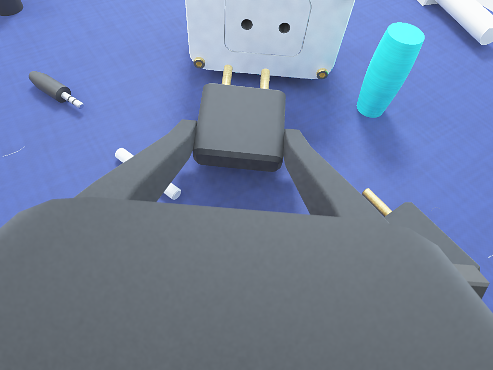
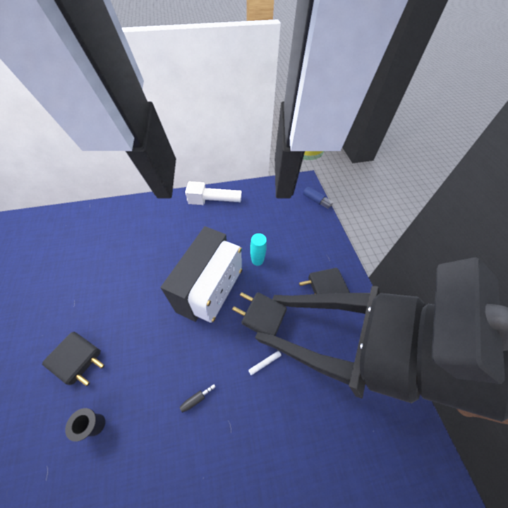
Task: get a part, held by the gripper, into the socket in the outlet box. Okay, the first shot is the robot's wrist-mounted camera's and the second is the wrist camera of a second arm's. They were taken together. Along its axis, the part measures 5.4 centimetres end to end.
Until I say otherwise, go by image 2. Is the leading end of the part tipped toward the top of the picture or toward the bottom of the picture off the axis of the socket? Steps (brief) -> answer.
Leading end at x=236, y=300
50 mm back along its center line: x=276, y=321
If it were straight, that would be at x=278, y=318
The difference has a component of 3.6 px toward the bottom of the picture
At about 0.93 px/mm, that's 3.6 / 0.93 = 3.9 mm
Its back end leans asin(3.9 / 50) = 4° that way, so its leading end points toward the top of the picture
Answer: Up
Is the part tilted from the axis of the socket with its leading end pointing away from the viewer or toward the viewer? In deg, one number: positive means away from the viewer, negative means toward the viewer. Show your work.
If it were straight, the part would be seen about 78° from end-on
It's seen about 87° from end-on
Its back end leans 87 - 78 = 9° away from the viewer, so its leading end points toward the viewer
Answer: -9
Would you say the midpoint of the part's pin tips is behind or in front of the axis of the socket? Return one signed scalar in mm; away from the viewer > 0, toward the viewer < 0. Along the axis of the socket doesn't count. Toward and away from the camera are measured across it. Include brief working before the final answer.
Image 2: leading end at x=236, y=300, socket at x=225, y=284
Image 1: leading end at x=247, y=68, socket at x=265, y=26
Let g be the gap along the axis, d the offset away from image 2's camera, and s the offset downward in image 2
s ≈ 12.1 mm
In image 2 it looks 18.8 mm out along the axis: 0.96 g + 0.27 d - 0.01 s = 18.8
In image 1 it looks 19.9 mm out along the axis: 0.53 g + 0.81 d + 0.26 s = 19.9
Solving: g = 17.0 mm, d = 9.5 mm
Answer: 9.5
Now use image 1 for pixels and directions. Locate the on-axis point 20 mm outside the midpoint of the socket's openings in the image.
x=264, y=51
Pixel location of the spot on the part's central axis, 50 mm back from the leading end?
x=238, y=154
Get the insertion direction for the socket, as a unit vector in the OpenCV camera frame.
[0.05, -0.83, 0.56]
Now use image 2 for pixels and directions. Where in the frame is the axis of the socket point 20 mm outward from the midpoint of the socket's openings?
x=242, y=291
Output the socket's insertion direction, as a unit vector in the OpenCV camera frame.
[-0.91, -0.35, 0.21]
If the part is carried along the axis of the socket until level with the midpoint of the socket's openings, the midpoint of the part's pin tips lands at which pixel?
x=223, y=294
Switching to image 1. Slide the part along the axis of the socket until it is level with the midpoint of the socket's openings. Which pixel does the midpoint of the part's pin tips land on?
x=248, y=48
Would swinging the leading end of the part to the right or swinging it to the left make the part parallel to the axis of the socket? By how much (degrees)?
Left, 1 degree
